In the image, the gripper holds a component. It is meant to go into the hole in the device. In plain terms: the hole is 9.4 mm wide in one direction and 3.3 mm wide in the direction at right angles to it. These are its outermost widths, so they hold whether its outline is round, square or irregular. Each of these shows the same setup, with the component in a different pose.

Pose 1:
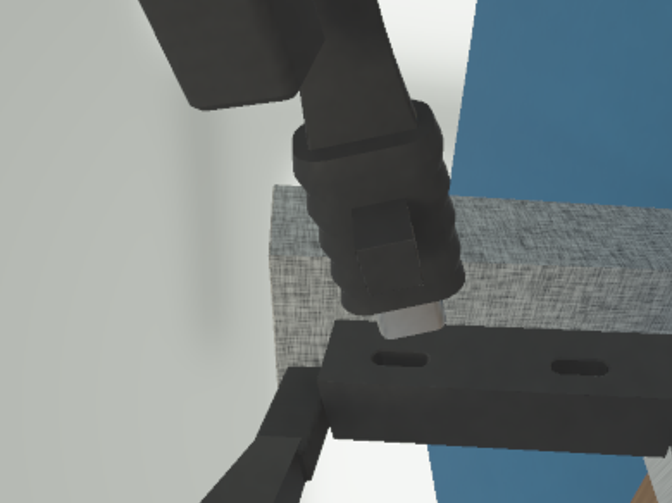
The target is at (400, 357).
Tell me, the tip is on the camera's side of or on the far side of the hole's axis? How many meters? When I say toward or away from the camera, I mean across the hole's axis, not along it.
Camera's side, 0.0116 m

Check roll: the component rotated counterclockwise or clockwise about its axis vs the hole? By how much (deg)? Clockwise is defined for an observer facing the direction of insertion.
Counterclockwise, 14 degrees
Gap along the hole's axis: 0.0177 m

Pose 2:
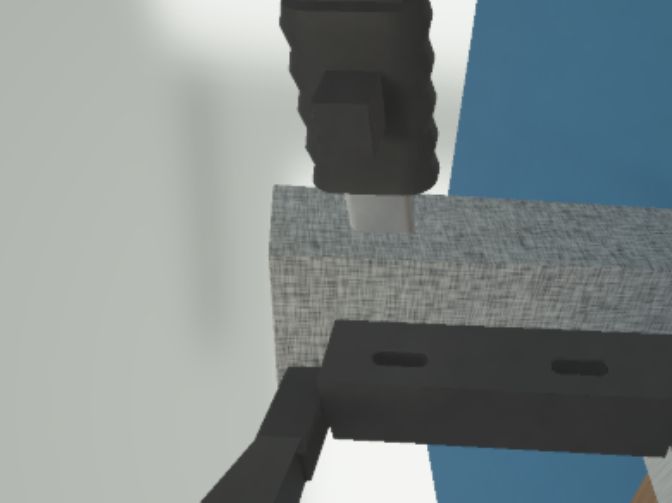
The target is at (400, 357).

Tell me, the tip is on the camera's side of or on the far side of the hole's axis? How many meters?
0.0000 m

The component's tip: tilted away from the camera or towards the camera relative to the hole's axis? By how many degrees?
0 degrees

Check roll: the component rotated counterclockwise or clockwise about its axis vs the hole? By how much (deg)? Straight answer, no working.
0 degrees
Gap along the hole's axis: 0.0258 m

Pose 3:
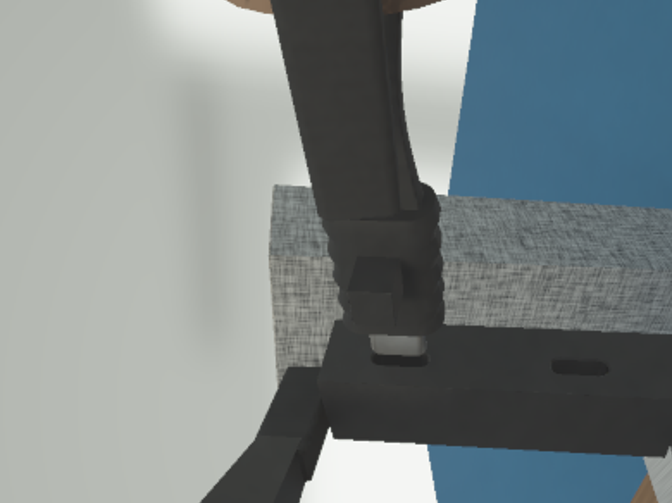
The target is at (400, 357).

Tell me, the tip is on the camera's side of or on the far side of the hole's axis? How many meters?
0.0000 m

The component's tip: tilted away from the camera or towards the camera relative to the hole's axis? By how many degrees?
0 degrees

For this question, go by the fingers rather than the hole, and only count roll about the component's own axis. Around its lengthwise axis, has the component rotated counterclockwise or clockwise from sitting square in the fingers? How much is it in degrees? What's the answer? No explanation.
Clockwise, 10 degrees

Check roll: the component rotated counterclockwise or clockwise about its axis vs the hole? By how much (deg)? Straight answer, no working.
0 degrees
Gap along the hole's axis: 0.0021 m
